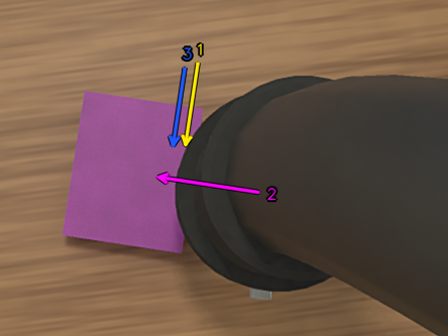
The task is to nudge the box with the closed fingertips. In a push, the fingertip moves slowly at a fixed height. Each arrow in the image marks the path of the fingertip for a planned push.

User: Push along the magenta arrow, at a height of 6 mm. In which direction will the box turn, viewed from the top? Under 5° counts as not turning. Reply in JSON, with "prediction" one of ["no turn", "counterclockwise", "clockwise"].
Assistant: {"prediction": "no turn"}
